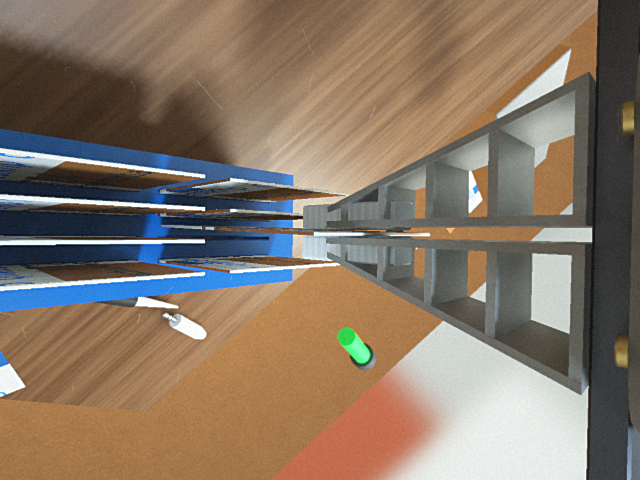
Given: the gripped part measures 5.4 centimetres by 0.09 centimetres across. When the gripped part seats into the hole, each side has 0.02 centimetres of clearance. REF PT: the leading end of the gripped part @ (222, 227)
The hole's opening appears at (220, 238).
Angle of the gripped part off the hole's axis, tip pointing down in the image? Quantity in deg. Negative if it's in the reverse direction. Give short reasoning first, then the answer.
Tip at (222, 227)
50 mm back along its center line: (297, 230)
If it were straight, that would be at (297, 226)
The difference has a component of 3.8 px down in the image
At about 2.85 px/mm, that's 3.8 / 2.85 = 1.3 mm
Its back end leans asin(1.3 / 50) = 1° that way, so its tip points up in the image
Answer: -1

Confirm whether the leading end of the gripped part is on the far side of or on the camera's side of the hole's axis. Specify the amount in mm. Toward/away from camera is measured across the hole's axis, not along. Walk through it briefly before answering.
Tip at (222, 227), hole at (220, 238)
Gap along the axis ≈ 1.3 mm
Pushed straight in, it lands at (220, 227)
Its miss has a component of 0.5 px away from the camera
Scale that way ≈ 2.0 px/mm
Offset = 0.5 / 2.0 = 0.2 mm
Answer: 0.2 mm to the far side
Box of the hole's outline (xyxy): [161, 236, 267, 239]
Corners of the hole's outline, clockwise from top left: (161, 236), (267, 236), (267, 239), (161, 239)
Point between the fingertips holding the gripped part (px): (312, 232)
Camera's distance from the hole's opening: 17.4 cm
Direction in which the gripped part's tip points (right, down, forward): [-0.71, -0.05, 0.70]
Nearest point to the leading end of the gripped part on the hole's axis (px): (221, 238)
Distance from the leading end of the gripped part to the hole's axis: 4.9 mm
